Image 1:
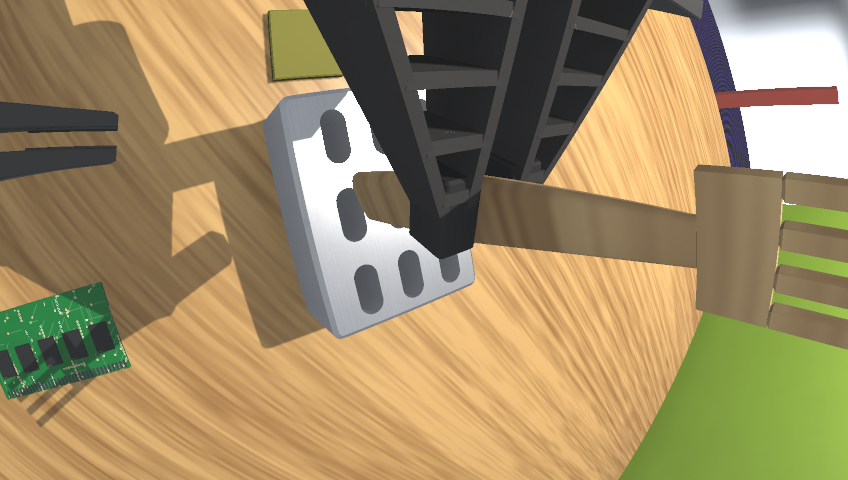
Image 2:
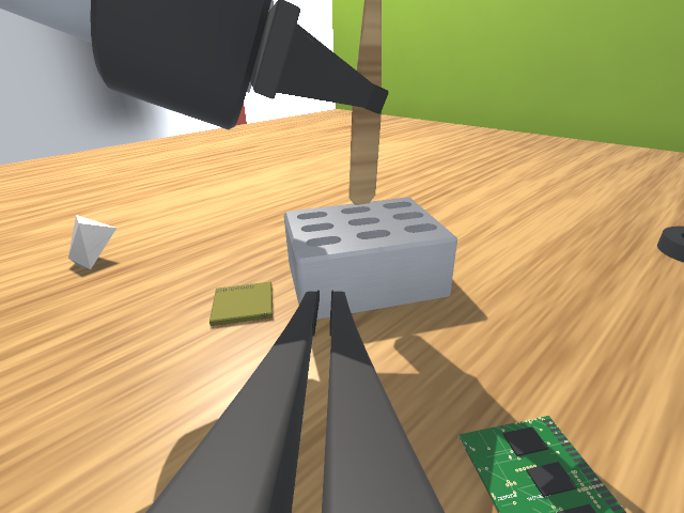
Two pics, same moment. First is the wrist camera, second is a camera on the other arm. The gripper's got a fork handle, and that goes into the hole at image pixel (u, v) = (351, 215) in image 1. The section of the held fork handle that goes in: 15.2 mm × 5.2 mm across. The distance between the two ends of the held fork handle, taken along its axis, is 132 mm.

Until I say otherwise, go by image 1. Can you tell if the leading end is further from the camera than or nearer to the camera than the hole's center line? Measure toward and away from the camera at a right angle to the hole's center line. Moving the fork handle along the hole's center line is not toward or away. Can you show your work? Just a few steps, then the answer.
Image 1: leading end at (361, 195), hole at (351, 215)
Image 2: leading end at (361, 203), hole at (373, 234)
Let g be the gap along the axis, d the offset away from image 1's camera, and s the offset downward in image 1
s ≈ -6.5 mm
In image 1 it looks 2.3 mm out along the axis: 0.37 g + 0.93 d + 0.06 s = 2.3
In image 2 it looks 16.2 mm out along the axis: 0.9 g + 0.44 d + 0.02 s = 16.2
Solving: g = 20.8 mm, d = -5.4 mm
Answer: Nearer
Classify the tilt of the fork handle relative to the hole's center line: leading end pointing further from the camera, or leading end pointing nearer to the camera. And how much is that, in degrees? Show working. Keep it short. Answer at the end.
Leading end at (361, 195)
50 mm back along its center line: (467, 208)
If it were straight, that would be at (465, 193)
The difference has a component of 2.8 px further from the camera
At about 4.11 px/mm, that's 2.8 / 4.11 = 0.7 mm
Its back end leans asin(0.7 / 50) = 1° that way, so its leading end points nearer to the camera
Answer: 1 degree nearer
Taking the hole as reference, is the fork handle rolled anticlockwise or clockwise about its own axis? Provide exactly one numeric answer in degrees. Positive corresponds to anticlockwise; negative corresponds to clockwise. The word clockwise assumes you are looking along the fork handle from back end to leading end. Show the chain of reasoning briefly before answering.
Across its leading end, its midline runs from (355, 181) to (367, 208)
Matched to the hole, that would run from (358, 180) to (364, 209)
So it's rolled about 13° anticlockwise
Answer: +13
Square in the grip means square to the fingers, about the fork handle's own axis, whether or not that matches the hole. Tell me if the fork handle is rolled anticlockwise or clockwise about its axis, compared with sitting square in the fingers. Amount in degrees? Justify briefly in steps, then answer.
Across its leading end, its midline runs from (355, 181) to (367, 208)
Square in the fingers, that would run from (358, 180) to (364, 209)
So it's rolled about 13° anticlockwise
Answer: 13 degrees anticlockwise
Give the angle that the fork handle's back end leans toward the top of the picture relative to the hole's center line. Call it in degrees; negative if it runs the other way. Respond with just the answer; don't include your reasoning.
-3
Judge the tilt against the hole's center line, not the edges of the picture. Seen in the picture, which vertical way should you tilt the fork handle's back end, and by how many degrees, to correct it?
Up, 3°
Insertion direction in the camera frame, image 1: [-0.53, -0.09, 0.84]
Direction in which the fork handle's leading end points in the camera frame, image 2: [-0.02, 0.88, 0.47]
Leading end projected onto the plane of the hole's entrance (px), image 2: (361, 238)
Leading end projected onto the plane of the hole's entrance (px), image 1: (338, 196)
